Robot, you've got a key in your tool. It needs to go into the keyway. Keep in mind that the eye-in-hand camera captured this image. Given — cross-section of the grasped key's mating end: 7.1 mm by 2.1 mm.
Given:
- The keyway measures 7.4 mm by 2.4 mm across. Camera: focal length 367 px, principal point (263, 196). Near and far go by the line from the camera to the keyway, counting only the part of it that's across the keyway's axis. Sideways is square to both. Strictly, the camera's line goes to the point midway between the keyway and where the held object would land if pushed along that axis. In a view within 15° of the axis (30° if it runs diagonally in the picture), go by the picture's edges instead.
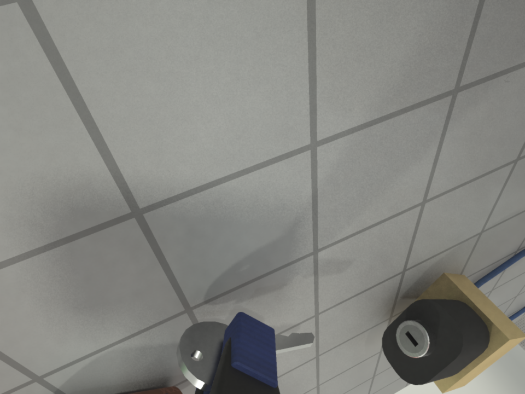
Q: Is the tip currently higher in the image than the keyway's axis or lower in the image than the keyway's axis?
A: higher
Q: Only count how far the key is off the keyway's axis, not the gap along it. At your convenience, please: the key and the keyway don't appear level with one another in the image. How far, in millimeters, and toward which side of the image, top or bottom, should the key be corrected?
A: Toward the bottom, 5.1 mm
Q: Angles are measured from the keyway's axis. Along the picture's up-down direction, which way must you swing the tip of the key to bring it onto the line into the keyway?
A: Downward
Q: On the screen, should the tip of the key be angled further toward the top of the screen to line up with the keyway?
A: No
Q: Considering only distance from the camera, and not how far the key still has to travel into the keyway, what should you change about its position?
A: Move it closer to the camera
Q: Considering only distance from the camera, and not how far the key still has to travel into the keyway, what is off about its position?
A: It is too far from the camera
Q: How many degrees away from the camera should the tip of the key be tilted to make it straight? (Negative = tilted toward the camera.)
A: 4°
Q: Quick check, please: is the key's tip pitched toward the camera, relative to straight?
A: Yes
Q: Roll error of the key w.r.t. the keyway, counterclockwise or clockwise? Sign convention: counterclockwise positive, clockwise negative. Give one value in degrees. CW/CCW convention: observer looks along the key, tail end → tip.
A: +6
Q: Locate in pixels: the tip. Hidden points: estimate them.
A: (312, 336)
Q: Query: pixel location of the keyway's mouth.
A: (411, 338)
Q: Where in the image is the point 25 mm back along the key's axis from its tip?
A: (263, 345)
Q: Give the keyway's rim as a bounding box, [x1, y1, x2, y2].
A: [405, 330, 418, 347]
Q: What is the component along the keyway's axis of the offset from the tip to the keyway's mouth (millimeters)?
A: 62.8
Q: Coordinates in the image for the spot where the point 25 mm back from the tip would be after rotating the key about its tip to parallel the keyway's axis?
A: (265, 340)
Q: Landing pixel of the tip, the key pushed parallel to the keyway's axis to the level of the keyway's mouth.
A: (394, 329)
